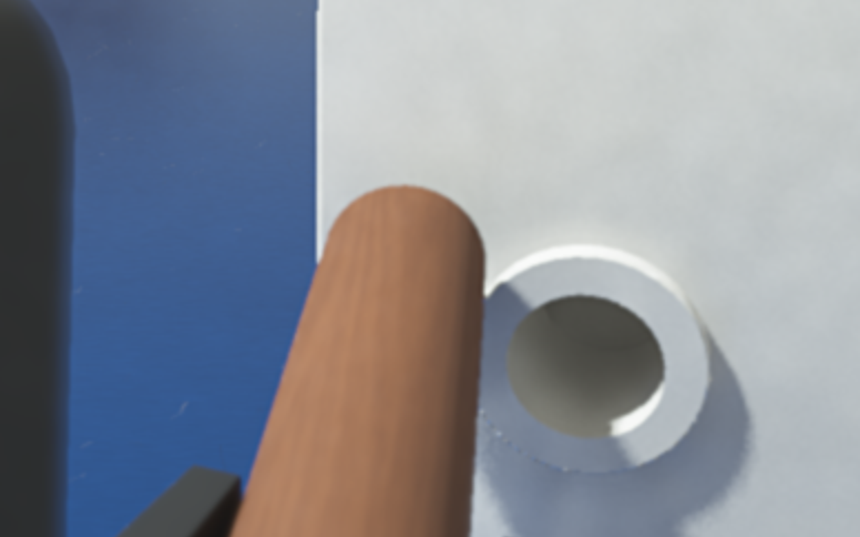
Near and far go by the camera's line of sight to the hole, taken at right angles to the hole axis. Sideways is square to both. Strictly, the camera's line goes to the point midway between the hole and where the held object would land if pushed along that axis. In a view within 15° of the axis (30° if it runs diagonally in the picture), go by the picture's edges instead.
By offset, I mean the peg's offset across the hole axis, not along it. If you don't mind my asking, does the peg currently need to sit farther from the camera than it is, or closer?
farther
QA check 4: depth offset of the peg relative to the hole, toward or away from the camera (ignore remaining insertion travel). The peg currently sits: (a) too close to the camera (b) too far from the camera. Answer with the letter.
a
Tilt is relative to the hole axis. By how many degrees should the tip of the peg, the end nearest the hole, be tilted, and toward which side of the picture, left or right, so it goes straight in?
9° to the right
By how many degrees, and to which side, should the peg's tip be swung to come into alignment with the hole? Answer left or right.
9 degrees, right
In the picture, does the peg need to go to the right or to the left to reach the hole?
It needs to go to the right.
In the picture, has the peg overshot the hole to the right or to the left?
It has overshot to the left.
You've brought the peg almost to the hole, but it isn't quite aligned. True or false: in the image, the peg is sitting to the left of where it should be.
True
